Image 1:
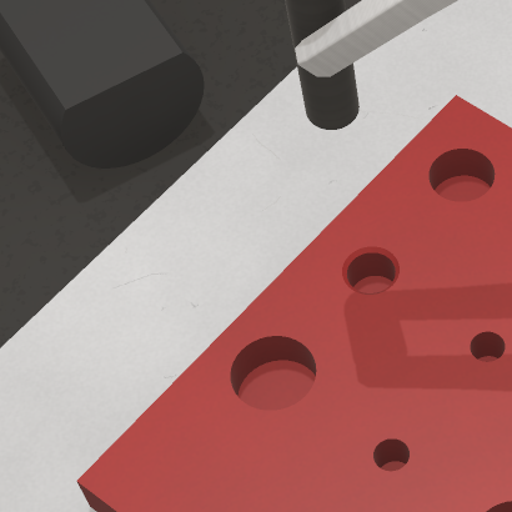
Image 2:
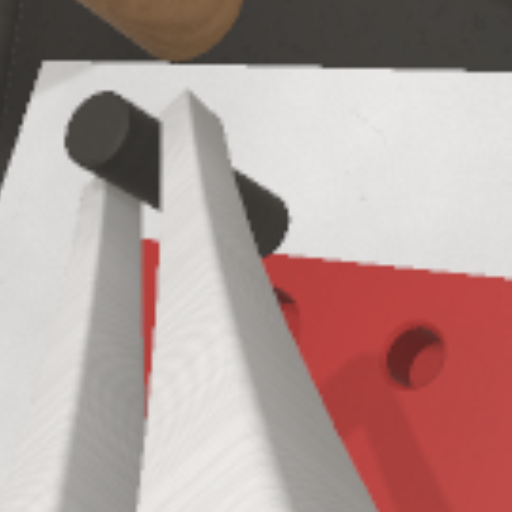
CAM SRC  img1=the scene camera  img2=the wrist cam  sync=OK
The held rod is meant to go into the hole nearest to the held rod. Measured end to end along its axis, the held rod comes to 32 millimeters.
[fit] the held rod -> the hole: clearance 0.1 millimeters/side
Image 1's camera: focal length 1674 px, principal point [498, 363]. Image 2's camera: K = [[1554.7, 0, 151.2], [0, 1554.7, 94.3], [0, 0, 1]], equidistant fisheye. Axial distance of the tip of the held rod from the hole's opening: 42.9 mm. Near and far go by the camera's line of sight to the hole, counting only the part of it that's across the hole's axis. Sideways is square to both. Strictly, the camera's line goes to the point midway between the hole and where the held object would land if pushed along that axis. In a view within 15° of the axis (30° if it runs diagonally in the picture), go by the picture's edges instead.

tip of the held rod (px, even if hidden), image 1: [332, 109]
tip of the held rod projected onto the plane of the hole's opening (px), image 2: [417, 333]
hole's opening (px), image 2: [412, 355]
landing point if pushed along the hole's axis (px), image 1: [357, 262]
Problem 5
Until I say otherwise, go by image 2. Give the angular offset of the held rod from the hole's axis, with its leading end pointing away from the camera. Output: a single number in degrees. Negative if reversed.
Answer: -1
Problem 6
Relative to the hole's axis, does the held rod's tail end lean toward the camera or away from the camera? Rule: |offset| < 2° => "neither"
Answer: neither
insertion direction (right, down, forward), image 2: [0.56, 0.41, 0.72]
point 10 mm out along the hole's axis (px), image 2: [380, 334]
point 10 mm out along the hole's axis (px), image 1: [366, 238]
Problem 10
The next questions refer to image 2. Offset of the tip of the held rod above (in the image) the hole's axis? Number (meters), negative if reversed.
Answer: 0.0028
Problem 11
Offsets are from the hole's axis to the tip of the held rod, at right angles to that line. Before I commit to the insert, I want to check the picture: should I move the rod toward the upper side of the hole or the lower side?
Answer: Move it toward the lower side in the picture.
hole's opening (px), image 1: [370, 270]
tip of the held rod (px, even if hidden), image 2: [261, 227]
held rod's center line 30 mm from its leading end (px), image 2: [104, 133]
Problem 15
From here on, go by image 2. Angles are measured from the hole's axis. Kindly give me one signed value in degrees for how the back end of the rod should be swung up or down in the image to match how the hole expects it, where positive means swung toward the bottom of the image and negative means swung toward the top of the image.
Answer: -2°
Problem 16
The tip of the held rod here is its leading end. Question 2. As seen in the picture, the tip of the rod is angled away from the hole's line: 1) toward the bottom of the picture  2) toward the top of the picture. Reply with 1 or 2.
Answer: 2
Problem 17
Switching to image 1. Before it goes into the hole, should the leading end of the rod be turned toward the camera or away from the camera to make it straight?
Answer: toward
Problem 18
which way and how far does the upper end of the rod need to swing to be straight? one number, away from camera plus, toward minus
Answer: +2°
